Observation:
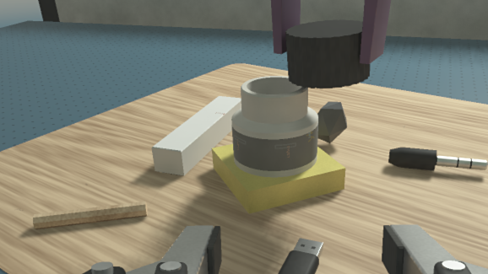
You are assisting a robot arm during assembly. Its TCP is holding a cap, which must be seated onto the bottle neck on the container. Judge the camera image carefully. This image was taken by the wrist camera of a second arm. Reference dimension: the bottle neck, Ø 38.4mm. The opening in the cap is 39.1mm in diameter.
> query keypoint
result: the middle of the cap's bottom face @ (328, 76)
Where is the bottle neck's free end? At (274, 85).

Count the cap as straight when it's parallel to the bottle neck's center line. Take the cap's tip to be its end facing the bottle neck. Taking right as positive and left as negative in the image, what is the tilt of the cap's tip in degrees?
3°
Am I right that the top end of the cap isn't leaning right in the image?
Yes
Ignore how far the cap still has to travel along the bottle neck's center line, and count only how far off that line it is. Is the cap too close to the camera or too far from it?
Too close
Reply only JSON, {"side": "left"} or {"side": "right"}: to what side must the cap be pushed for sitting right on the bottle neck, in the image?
{"side": "left"}
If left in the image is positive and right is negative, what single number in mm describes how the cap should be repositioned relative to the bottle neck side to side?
+30.1 mm
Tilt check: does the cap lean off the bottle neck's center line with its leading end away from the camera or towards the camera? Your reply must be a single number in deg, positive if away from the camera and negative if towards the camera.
0
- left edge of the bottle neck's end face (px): (242, 85)
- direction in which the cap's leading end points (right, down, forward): [0.09, 0.87, 0.48]
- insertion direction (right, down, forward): [0.03, 0.87, 0.49]
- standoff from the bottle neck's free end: 6.0 mm
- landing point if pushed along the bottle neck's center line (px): (328, 86)
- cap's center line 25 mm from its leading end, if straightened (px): (330, 29)
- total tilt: 3°
